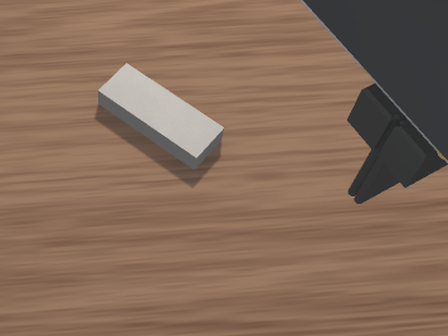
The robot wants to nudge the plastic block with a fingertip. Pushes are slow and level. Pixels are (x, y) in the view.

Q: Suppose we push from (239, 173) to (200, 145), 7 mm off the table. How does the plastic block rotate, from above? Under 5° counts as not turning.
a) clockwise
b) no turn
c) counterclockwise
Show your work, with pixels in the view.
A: In the view, it goes mostly left.
The center of mass is at (159, 115).
The push's line passes through the center of mass.
Pushing left, through the center of mass, slides it with almost no turn.
Answer: b
